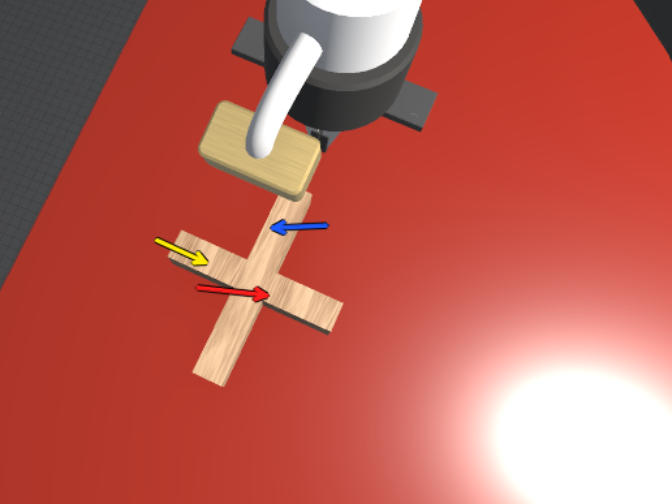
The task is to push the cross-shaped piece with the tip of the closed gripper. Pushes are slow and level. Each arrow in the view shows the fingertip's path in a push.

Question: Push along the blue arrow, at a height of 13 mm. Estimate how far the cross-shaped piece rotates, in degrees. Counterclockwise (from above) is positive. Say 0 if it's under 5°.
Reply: 17
